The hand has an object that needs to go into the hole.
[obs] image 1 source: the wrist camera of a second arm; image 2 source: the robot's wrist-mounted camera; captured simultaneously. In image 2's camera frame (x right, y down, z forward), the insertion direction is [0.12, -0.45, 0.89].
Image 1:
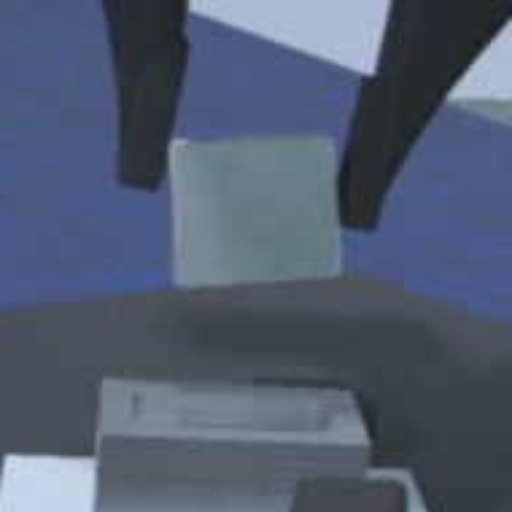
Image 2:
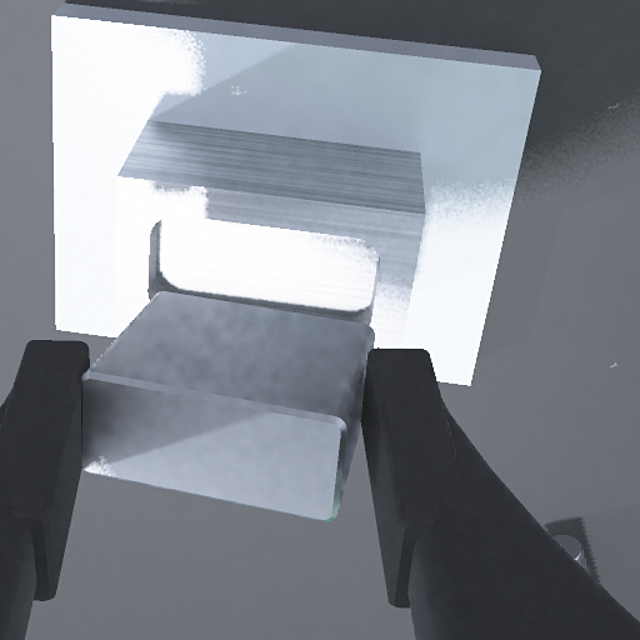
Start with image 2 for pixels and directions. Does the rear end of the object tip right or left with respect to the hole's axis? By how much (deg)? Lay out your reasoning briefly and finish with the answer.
Leading end at (260,350)
20 mm back along its center line: (218,424)
If it were straight, that would be at (240,455)
The difference has a component of 27.2 px left
At about 9.09 px/mm, that's 27.2 / 9.09 = 3.0 mm
Its rear end leans asin(3.0 / 20) = 9° that way, so its leading end points right
=> left, 9°
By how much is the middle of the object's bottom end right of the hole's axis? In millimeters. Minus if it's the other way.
1.7
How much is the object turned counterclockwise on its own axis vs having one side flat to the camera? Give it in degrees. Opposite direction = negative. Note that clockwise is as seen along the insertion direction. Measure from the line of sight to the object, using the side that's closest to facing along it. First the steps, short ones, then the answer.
Across its leading end, its midline runs from (157,332) to (367,368)
Square to the camera, that would run from (166,297) to (355,403)
So it's rolled about 22° counterclockwise
=> 22
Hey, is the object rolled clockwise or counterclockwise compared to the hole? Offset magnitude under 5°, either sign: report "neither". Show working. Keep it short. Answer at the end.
Across its leading end, its midline runs from (157,332) to (367,368)
Matched to the hole, that would run from (157,328) to (366,372)
So it's rolled about 2° counterclockwise
=> neither
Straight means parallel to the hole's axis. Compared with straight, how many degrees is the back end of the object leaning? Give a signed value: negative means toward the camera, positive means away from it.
-10°
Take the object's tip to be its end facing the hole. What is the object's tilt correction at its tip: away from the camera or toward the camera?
The tip needs 10° toward the camera.
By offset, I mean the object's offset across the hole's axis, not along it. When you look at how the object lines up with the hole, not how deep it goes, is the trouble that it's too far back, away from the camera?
No
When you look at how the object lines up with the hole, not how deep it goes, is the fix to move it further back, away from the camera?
Yes
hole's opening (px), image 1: (233,411)
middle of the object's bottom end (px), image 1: (256,278)
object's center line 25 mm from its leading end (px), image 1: (248,137)
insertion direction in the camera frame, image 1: [-0.14, 0.97, 0.21]
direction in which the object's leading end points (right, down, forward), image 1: [0.04, 1.00, 0.08]
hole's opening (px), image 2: (261,279)
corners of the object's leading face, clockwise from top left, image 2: (159,292), (372,327), (362,408), (155,370)
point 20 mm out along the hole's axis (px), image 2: (245,357)
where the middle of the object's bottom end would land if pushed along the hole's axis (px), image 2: (276,257)
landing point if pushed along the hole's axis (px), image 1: (243,404)
